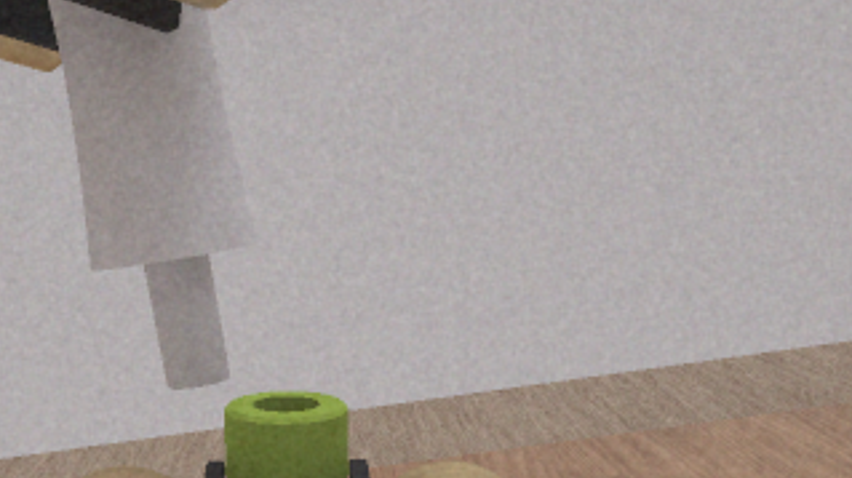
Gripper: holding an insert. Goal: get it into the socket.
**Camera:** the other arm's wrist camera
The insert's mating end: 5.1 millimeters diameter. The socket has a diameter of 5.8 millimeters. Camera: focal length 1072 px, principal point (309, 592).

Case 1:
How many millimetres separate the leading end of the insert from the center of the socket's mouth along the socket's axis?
2.9 mm
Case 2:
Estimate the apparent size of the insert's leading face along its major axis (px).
64 px
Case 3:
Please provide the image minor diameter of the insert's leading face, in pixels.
9 px
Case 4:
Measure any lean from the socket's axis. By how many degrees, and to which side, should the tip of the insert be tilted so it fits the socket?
8.0° to the left
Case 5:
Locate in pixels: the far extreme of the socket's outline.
(284, 396)
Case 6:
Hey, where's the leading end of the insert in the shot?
(199, 382)
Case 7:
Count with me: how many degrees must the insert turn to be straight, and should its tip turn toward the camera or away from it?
3.8 degrees, away from the camera.
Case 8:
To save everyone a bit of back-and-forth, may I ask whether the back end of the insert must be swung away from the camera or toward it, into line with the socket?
Toward
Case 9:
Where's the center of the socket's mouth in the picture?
(285, 403)
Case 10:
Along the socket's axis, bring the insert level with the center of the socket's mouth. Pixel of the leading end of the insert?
(201, 418)
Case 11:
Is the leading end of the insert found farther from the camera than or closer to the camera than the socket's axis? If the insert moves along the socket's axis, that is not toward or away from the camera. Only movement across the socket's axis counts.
closer
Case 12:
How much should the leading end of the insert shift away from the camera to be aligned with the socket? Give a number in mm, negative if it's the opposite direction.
4.3
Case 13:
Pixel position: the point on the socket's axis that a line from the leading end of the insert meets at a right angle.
(285, 369)
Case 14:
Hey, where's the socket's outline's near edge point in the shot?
(287, 411)
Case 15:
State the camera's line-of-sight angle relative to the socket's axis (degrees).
76.7 deg
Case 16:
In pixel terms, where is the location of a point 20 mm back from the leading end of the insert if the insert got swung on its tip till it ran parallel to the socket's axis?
(185, 108)
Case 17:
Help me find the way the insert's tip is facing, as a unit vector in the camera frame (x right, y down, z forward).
[0.15, 0.93, 0.34]
